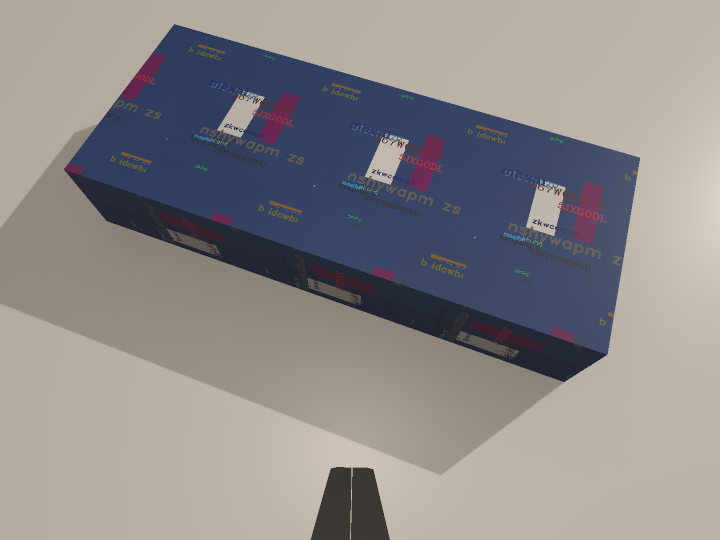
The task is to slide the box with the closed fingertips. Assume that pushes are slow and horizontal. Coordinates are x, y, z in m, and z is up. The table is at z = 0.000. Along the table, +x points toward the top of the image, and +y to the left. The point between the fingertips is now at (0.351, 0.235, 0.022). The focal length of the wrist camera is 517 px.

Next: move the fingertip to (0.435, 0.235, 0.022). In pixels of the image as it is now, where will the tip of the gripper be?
(352, 211)

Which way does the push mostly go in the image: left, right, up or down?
up

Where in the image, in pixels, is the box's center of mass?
(356, 191)

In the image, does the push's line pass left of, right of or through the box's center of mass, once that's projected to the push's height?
Through it

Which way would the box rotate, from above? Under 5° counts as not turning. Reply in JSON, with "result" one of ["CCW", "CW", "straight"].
{"result": "straight"}
